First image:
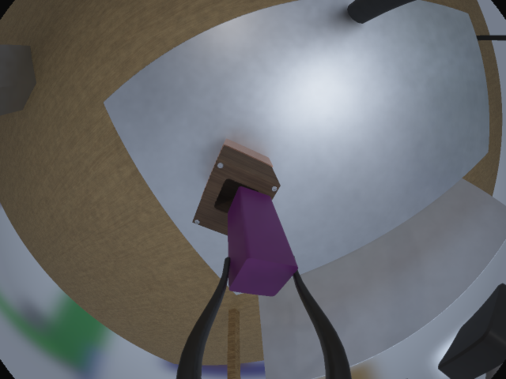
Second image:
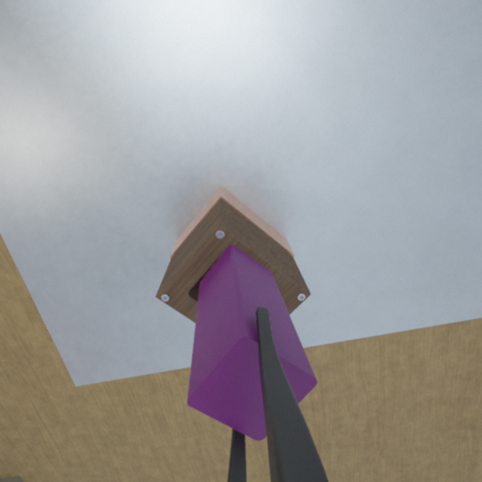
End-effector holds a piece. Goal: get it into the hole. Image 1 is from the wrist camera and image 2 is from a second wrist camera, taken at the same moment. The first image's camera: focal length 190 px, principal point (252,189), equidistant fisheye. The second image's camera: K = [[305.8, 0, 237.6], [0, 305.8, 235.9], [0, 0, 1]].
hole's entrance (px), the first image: (236,200)
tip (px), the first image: (248,205)
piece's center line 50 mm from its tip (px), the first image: (254,234)
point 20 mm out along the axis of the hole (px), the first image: (235,209)
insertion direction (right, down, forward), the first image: [-0.05, -0.42, 0.91]
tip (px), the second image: (235,278)
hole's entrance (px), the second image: (225,291)
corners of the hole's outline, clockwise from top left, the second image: (221,255), (264,287), (229,323), (186,294)
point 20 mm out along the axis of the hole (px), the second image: (225,306)
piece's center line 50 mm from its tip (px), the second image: (241,319)
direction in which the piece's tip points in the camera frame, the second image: [-0.07, -0.30, 0.95]
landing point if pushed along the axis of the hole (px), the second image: (235,275)
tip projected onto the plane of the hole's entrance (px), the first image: (248,203)

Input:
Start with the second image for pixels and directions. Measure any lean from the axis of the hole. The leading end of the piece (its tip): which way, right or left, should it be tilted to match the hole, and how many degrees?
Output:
Right, 2°

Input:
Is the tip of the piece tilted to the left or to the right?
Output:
The tip is tilted to the left.

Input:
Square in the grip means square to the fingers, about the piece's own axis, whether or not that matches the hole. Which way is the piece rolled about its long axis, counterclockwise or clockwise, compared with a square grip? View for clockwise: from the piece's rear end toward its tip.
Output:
clockwise

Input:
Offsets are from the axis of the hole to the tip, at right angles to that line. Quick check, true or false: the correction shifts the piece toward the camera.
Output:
False

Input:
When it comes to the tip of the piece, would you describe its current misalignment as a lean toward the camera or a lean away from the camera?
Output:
Away

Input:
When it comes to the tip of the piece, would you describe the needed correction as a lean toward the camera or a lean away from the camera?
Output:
Toward

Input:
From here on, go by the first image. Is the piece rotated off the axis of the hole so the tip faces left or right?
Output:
left

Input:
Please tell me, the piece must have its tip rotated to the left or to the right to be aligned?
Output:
To the right.
